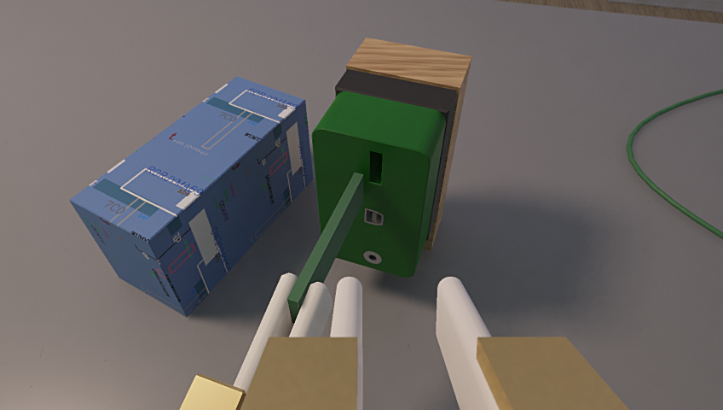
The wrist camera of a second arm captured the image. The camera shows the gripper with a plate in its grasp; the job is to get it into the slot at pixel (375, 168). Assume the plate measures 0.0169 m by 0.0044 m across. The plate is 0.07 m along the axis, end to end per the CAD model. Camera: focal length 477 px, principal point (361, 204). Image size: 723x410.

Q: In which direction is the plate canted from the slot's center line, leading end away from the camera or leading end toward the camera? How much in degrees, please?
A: 0 degrees
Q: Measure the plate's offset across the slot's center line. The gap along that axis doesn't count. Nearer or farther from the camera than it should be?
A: farther
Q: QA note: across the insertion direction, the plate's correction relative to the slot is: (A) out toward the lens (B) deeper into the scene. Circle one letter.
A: A
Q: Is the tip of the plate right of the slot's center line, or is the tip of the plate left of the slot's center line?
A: Left
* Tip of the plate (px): (359, 186)
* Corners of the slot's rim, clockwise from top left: (369, 151), (382, 154), (380, 184), (369, 181)
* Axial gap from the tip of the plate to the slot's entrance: 2.3 mm
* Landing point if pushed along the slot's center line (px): (360, 183)
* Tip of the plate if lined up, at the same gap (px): (373, 172)
